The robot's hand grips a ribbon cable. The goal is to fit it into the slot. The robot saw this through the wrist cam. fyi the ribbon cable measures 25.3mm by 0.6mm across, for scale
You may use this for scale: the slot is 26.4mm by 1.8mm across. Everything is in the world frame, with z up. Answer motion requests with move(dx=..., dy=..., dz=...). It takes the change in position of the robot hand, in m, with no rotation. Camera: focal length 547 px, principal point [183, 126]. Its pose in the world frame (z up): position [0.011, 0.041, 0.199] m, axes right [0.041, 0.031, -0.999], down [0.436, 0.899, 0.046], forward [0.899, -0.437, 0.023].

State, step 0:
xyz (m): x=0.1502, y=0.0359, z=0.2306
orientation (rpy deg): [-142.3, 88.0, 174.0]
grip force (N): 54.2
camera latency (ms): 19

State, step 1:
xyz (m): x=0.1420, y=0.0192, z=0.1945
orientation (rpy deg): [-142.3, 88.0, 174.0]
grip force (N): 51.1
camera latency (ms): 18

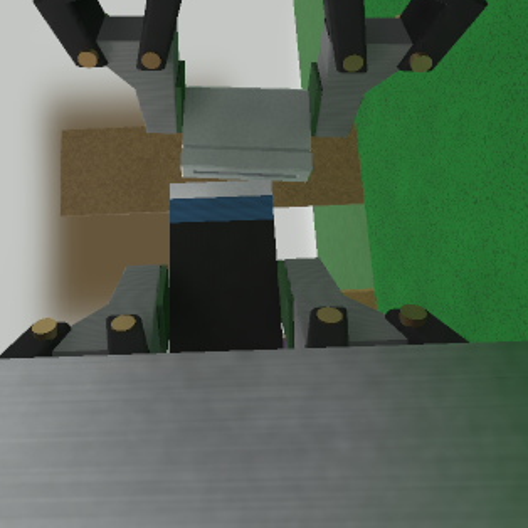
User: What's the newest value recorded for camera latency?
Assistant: 18 ms
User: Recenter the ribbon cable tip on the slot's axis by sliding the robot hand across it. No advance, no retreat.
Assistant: move(dx=0.0029, dy=0.0006, dz=-0.0063)
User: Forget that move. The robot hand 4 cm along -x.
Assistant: move(dx=-0.0400, dy=0.0000, dz=0.0000)
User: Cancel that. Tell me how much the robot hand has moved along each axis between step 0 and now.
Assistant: x=-0.0082, y=-0.0167, z=-0.0361
